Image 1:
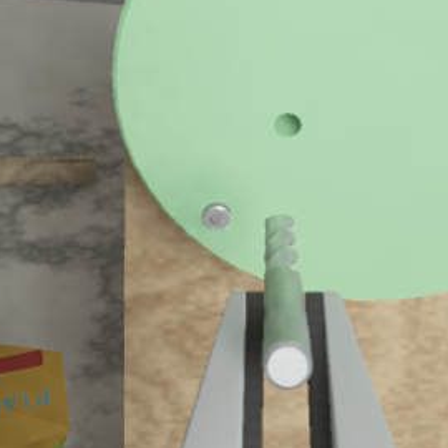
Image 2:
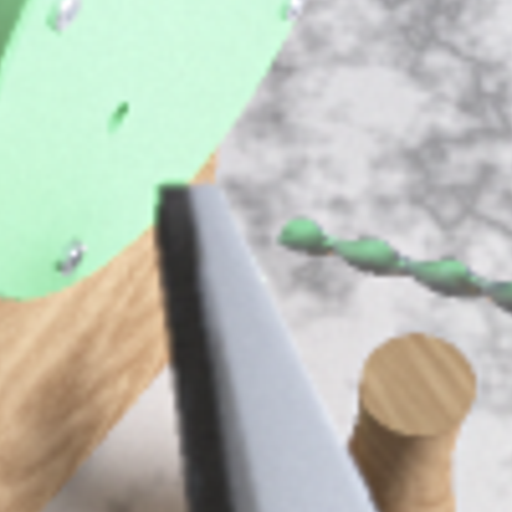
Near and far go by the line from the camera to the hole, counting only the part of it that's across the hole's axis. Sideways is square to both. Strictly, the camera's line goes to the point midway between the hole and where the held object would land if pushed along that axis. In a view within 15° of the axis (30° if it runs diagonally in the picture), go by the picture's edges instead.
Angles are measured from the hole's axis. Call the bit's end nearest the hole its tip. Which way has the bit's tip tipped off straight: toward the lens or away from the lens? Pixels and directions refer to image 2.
Away from the lens, by 23°.
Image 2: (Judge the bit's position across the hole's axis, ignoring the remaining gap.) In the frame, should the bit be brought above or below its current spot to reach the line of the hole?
Above
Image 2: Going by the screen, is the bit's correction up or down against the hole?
The correction is up on the screen.
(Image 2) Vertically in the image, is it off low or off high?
Low
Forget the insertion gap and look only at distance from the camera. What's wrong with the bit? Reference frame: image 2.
Too close to the camera.
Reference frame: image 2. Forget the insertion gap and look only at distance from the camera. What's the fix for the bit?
Move it away from the camera.
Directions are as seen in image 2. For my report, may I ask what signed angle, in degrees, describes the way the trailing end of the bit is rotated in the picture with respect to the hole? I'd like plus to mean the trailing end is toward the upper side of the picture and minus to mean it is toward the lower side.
+11°
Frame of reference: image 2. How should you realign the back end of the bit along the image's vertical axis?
Tilt it down
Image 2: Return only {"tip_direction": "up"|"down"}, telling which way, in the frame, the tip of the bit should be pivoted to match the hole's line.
{"tip_direction": "up"}
